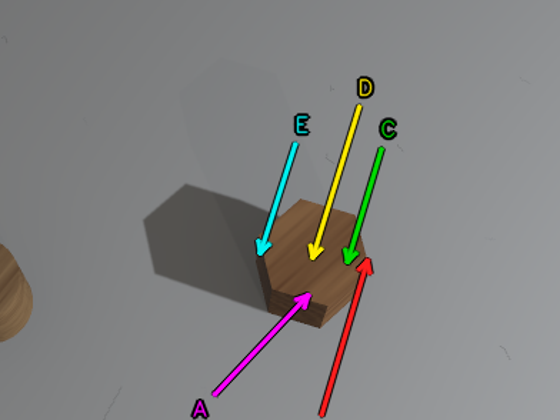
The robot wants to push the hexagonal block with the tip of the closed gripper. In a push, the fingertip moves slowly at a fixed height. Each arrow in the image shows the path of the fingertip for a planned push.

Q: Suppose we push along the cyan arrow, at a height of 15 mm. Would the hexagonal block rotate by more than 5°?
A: Yes
